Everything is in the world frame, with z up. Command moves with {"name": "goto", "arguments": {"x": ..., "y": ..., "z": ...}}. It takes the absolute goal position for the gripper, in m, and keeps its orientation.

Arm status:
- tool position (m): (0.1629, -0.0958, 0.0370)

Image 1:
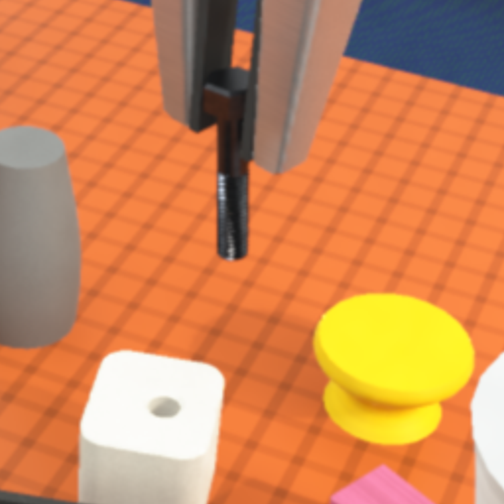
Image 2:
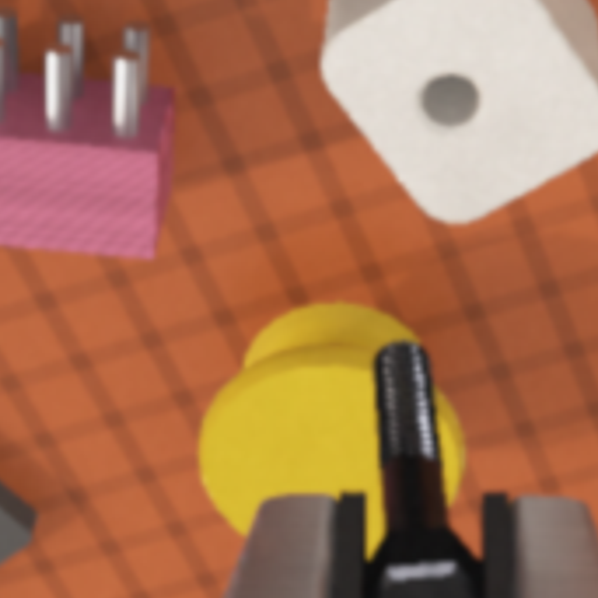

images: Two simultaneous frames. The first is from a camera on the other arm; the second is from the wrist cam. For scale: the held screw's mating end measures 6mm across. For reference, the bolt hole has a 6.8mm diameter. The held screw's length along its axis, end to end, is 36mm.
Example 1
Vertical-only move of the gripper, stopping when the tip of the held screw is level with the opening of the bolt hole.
{"name": "goto", "arguments": {"x": 0.1629, "y": -0.0958, "z": 0.0021}}
